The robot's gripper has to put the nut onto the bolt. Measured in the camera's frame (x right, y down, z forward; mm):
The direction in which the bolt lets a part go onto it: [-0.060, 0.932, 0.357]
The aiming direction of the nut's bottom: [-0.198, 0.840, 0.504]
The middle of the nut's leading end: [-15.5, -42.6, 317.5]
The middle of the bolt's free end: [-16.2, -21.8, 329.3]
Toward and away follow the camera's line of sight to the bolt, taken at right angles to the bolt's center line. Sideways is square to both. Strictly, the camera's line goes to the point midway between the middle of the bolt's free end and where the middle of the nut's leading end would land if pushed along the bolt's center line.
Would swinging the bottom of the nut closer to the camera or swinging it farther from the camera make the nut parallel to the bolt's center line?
Closer
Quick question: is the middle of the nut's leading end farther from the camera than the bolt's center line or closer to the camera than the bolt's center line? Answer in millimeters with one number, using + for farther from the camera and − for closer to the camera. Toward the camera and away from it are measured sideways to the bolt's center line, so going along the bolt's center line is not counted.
-3.6
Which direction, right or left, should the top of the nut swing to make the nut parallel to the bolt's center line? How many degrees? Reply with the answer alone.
8° left
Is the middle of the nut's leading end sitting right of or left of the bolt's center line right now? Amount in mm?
0.9 mm left
